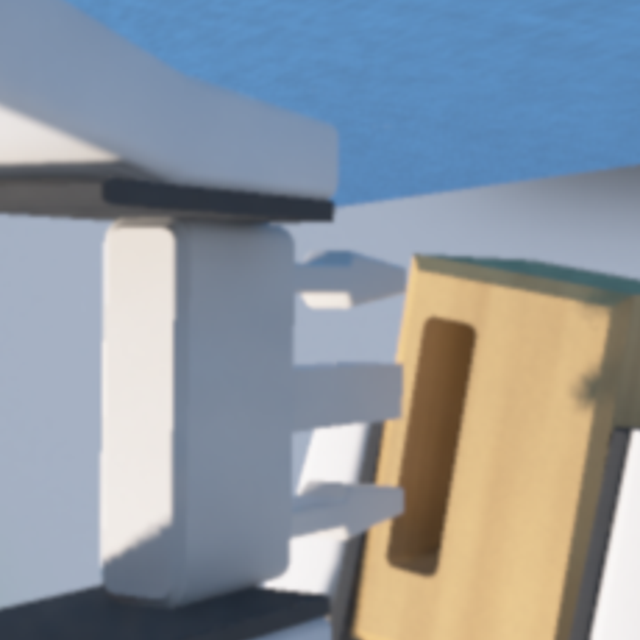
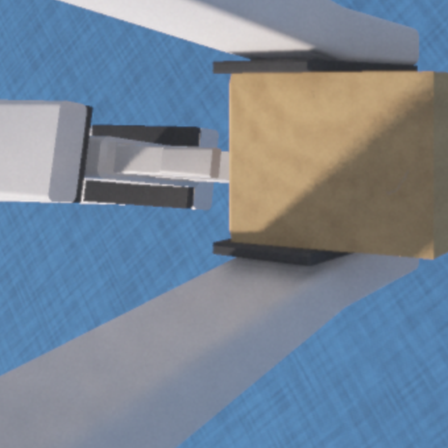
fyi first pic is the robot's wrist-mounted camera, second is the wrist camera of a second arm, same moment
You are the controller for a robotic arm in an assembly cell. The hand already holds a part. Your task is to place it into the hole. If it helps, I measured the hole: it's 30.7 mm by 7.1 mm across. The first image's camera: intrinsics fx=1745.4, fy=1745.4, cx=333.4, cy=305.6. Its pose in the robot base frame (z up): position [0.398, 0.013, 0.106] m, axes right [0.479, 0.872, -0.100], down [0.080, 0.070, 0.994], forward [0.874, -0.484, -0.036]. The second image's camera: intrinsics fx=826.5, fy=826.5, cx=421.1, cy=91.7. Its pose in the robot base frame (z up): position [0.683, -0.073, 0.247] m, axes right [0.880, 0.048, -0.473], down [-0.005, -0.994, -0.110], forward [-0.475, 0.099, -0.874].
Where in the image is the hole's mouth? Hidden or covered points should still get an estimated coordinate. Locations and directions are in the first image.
[430, 447]
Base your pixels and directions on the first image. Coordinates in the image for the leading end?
[380, 389]
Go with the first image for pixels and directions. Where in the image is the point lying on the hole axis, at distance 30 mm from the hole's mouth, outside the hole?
[302, 468]
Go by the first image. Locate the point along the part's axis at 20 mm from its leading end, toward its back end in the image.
[284, 398]
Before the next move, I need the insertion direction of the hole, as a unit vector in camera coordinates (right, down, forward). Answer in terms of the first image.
[0.49, 0.00, 0.87]
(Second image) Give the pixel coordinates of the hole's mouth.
[303, 182]
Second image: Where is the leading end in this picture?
[249, 167]
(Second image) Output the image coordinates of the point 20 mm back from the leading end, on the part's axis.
[175, 164]
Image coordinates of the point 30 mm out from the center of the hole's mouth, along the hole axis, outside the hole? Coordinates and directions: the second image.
[181, 176]
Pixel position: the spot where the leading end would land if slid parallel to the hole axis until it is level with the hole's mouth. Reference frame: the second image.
[324, 171]
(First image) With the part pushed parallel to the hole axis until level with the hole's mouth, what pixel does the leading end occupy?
[453, 382]
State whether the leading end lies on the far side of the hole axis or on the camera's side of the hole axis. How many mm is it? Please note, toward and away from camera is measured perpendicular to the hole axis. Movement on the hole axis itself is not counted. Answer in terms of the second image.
7.9 mm to the far side
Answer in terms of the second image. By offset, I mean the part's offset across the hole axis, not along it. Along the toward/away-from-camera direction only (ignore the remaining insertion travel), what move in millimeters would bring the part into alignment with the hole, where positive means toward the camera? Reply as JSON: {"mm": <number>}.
{"mm": 7.9}
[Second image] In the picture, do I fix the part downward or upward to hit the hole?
Fix it downward in the picture.
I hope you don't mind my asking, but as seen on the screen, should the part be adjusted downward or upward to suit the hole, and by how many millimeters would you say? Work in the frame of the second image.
Downward, 2.5 mm
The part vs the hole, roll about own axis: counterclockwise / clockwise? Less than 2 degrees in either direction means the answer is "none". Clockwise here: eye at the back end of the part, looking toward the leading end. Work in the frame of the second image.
counterclockwise
